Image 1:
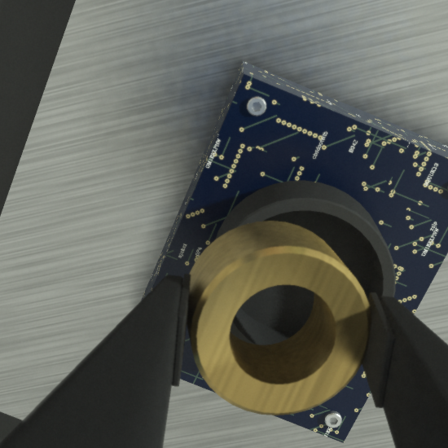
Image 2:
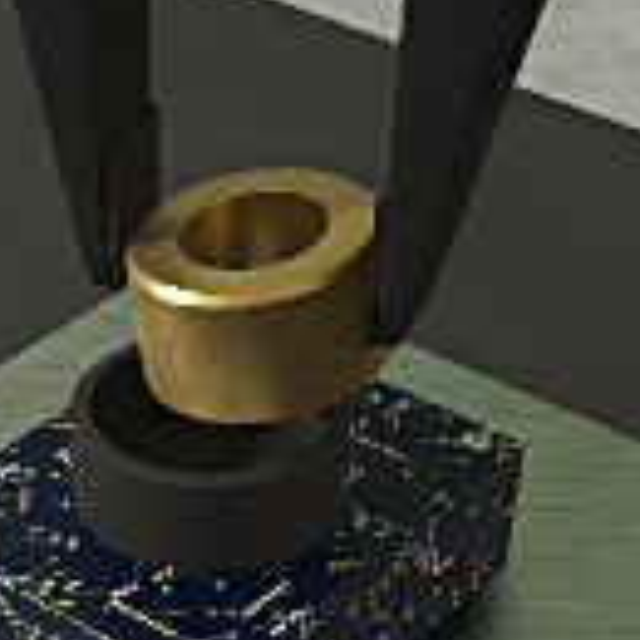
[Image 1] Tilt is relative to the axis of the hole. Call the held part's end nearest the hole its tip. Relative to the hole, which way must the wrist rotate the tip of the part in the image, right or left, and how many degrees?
Right, 8 degrees

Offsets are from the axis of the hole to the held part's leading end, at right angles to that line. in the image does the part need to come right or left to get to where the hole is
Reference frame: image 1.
right

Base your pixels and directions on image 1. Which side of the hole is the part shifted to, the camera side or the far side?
The camera side, 2.4 mm.

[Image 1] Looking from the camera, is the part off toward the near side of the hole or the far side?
Near side
